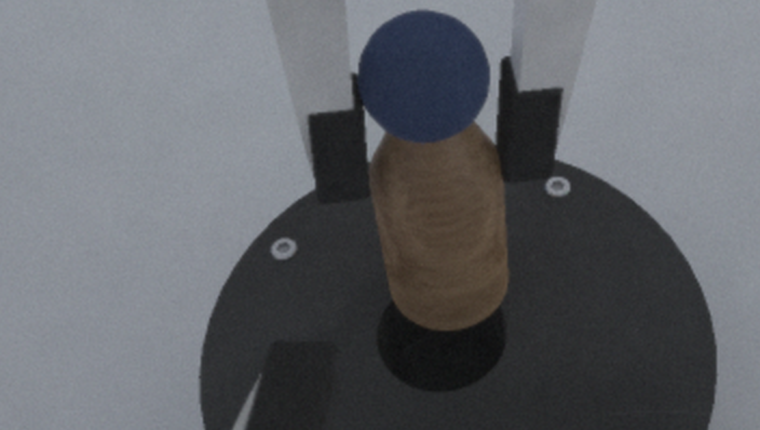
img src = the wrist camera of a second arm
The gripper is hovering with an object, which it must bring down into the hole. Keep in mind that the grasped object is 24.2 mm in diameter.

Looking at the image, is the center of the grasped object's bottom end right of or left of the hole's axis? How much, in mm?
2.8 mm right
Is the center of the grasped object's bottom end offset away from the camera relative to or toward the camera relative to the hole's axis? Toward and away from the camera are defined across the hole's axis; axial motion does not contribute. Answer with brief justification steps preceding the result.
Lower end at (448, 280), hole at (441, 333)
Gap along the axis ≈ 0.2 mm
Pushed straight in, it lands at (448, 280)
Its miss has a component of 51.3 px away from the camera
Scale that way ≈ 4.28 px/mm
Offset = 51.3 / 4.28 = 12.0 mm
So: Away
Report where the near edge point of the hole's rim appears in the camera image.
(449, 391)
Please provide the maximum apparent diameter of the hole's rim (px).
131
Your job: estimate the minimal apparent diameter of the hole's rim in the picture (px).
113
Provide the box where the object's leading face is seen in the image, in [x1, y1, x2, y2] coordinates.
[392, 233, 505, 329]
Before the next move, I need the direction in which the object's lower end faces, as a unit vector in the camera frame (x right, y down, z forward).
[0.05, 0.61, 0.79]
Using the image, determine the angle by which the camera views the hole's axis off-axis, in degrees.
30
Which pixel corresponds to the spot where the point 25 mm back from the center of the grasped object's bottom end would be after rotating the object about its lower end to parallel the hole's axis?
(440, 207)
